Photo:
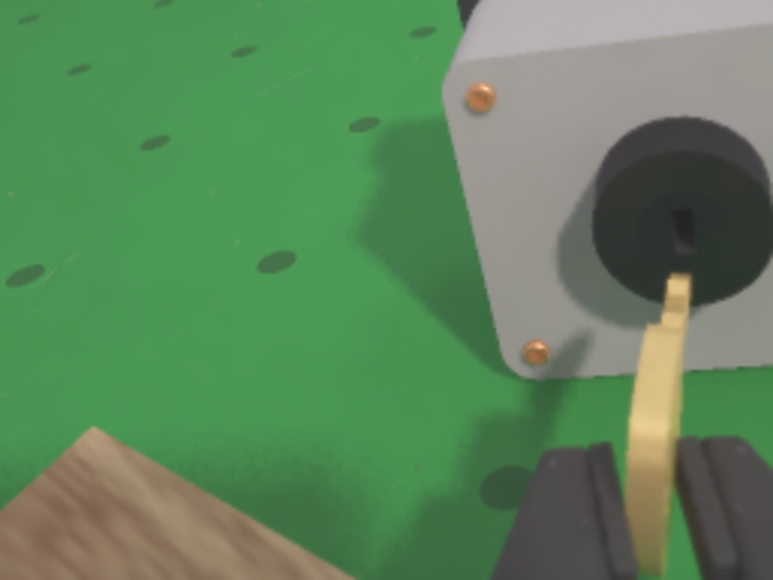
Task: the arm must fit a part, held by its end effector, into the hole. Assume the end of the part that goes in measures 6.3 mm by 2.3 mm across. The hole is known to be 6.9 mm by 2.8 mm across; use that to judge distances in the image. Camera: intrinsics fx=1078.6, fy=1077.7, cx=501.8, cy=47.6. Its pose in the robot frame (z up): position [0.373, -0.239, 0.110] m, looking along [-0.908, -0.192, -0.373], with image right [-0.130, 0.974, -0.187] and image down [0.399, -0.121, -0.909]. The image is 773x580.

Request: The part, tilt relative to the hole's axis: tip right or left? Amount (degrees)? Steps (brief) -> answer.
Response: Tip at (680, 281)
30 mm back along its center line: (655, 447)
If it were straight, that would be at (687, 468)
The difference has a component of 30.9 px left
At about 10.62 px/mm, that's 30.9 / 10.62 = 2.9 mm
Its back end leans asin(2.9 / 30) = 6° that way, so its tip points right
Answer: right, 6°

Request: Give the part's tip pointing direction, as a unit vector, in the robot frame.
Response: [-0.99, 0.09, -0.09]

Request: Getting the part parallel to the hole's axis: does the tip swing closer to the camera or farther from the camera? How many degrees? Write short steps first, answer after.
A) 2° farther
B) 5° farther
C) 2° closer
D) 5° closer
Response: Tip at (680, 281)
30 mm back along its center line: (655, 447)
If it were straight, that would be at (687, 468)
The difference has a component of 19.0 px closer to the camera
At about 8.07 px/mm, that's 19.0 / 8.07 = 2.4 mm
Its back end leans asin(2.4 / 30) = 5° that way, so its tip points farther from the camera
Answer: D

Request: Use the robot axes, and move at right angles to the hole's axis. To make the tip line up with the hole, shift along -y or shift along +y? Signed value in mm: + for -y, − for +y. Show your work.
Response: Move right ≈ 0.6 mm, along [0.00, 1.00, -0.09]
Move farther from the camera ≈ 0.4 mm, along [0.00, -0.09, -1.00]
y: 0.6 × 1.0 + 0.4 × -0.09 = 0.6 mm
Answer: -0.6

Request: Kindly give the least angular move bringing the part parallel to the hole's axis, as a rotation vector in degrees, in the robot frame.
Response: [0, 5, 5]

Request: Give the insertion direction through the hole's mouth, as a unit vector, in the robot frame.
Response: [-1.00, 0.00, 0.00]

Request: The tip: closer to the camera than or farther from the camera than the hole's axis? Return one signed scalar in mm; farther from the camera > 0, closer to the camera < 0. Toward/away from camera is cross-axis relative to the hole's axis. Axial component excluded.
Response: -0.4

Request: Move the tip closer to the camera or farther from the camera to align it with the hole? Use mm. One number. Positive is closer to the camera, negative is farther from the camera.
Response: -0.4

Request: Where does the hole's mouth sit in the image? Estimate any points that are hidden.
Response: (683, 231)

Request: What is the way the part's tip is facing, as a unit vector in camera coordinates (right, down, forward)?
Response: [0.23, -0.33, 0.92]

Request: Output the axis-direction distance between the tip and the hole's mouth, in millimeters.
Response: 11.5 mm

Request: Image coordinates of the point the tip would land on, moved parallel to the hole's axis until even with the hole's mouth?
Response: (679, 229)
